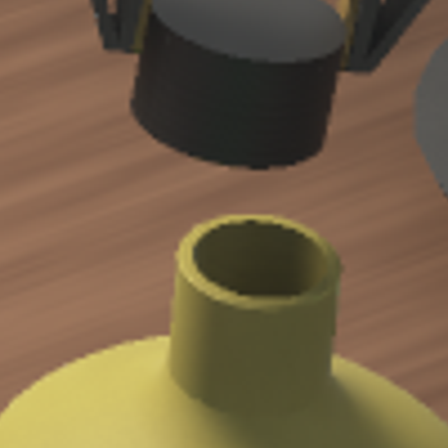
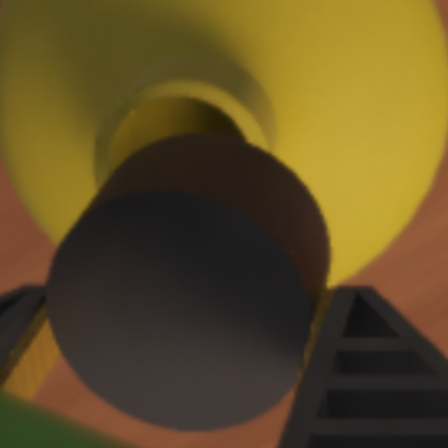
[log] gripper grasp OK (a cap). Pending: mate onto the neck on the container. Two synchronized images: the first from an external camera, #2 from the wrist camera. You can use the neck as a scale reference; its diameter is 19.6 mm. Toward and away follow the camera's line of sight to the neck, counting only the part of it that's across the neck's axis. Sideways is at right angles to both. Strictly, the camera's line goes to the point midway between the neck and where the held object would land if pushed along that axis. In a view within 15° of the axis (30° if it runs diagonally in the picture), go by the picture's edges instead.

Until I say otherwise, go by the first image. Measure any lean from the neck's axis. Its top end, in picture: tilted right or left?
right
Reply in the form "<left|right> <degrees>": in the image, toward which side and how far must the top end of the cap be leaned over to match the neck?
left 5
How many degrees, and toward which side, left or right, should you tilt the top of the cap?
5 degrees, left
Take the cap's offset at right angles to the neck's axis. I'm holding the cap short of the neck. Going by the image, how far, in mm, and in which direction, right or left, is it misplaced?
5.4 mm, left
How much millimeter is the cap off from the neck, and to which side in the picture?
5.4 mm to the left
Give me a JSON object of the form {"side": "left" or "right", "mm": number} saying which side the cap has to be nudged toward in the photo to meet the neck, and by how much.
{"side": "right", "mm": 5.4}
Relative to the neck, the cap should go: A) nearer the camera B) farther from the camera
A
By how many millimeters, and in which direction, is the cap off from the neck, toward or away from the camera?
2.1 mm away from the camera
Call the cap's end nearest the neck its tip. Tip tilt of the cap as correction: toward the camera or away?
As correction, the tip should be tilted 7° away from the camera.
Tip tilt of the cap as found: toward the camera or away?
As found, the tip is tilted 7° toward the camera.
